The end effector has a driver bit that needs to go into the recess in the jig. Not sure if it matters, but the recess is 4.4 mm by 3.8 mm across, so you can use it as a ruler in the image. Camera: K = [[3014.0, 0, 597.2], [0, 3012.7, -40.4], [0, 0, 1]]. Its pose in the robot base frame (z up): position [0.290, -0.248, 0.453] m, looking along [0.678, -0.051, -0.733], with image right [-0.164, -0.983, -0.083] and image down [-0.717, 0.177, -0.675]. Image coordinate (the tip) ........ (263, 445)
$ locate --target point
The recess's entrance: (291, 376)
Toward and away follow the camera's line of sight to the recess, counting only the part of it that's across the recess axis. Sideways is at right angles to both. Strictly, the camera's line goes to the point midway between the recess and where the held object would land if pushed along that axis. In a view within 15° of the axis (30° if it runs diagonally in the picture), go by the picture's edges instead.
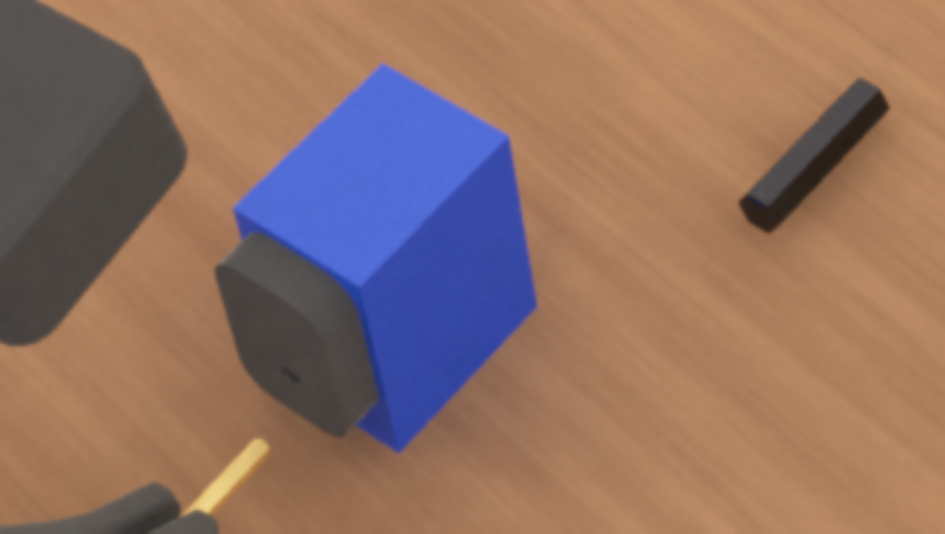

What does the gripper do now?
Swing the driver bit's back end 8° to the far side, pivoting on its tip. Shift the driver bit 5.0 mm left and 8.6 mm to the near side. Then slide it straight in.
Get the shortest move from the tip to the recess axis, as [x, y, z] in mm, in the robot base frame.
[-0.1, -0.1, 10.0]
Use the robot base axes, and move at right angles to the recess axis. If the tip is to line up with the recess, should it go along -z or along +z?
+z
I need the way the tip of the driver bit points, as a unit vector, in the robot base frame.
[0.72, -0.68, -0.11]
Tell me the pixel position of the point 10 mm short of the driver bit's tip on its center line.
(227, 483)
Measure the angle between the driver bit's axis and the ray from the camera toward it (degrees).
64
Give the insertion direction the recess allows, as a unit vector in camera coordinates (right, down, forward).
[0.62, -0.61, 0.49]
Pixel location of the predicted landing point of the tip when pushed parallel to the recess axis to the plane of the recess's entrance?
(299, 408)
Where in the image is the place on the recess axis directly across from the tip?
(254, 413)
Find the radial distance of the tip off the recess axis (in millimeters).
10.0
